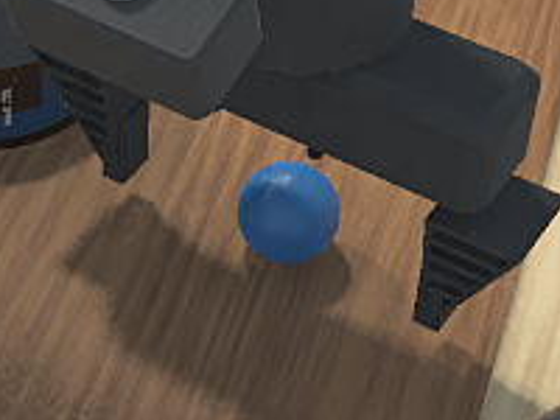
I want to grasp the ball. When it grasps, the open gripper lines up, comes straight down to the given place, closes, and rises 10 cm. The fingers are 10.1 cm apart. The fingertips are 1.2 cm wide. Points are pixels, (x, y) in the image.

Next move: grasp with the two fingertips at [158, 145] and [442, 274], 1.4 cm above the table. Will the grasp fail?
No
